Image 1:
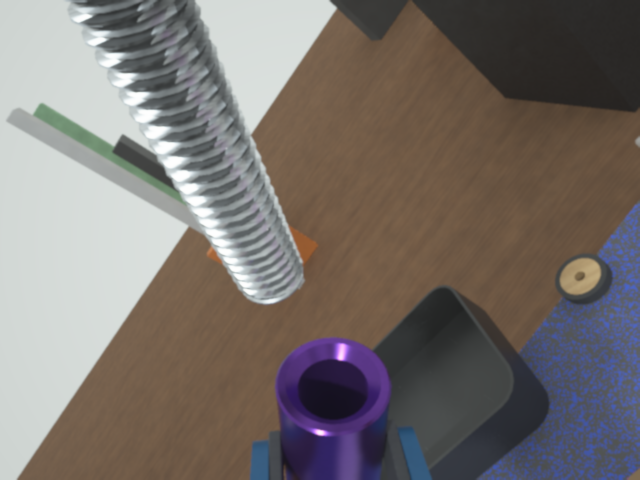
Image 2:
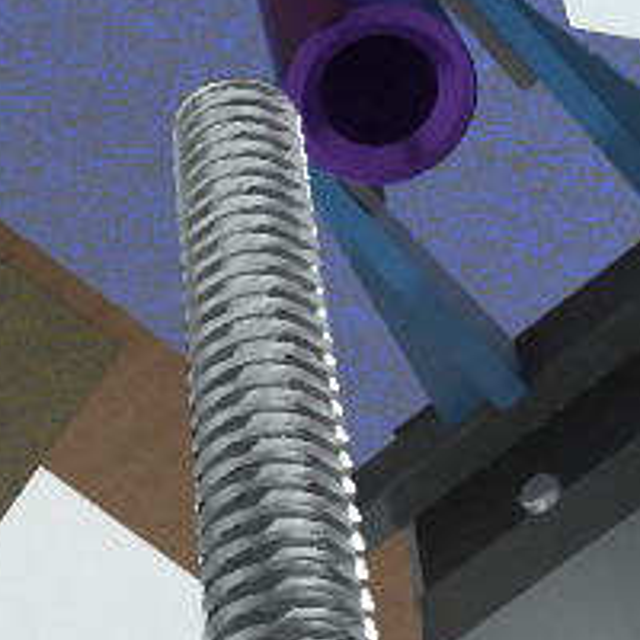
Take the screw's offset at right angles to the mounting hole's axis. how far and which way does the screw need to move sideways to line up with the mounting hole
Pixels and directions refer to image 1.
10 mm right
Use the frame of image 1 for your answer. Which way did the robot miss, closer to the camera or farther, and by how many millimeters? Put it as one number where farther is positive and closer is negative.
+13 mm
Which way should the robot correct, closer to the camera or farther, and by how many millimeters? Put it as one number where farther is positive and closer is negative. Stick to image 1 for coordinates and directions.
-13 mm
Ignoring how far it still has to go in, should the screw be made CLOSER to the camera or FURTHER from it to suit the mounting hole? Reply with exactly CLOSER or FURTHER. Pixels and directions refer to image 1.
CLOSER
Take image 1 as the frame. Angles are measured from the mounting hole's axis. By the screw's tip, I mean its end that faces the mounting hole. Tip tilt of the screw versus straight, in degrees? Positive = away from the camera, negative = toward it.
+14°
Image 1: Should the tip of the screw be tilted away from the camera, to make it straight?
No
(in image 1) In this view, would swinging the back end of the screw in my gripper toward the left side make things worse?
Yes
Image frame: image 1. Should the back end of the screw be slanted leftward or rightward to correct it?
It should be slanted rightward.
